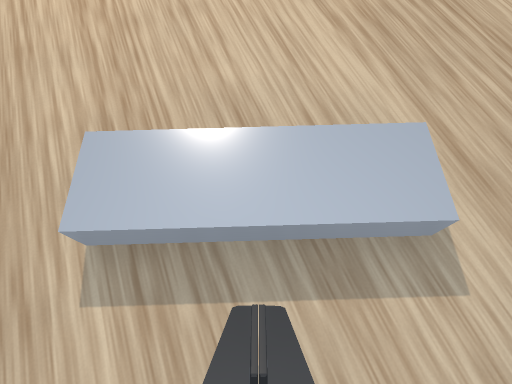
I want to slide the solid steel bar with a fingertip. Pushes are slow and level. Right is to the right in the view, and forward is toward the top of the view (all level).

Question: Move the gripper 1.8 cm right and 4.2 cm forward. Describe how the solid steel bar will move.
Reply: It slides, and turns counterclockwise by about 20° (seen from above).
